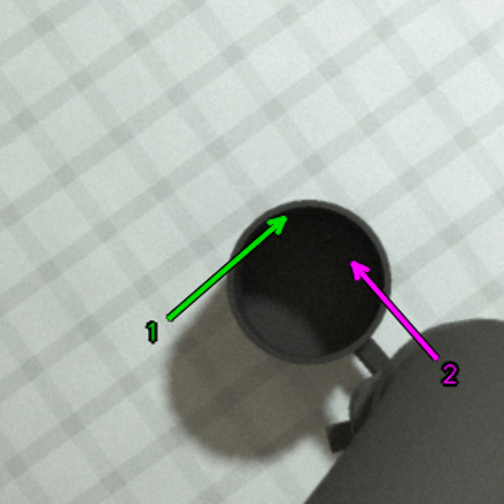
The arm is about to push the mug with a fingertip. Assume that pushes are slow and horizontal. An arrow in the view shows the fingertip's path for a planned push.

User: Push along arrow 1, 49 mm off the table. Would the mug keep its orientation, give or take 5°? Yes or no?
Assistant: No
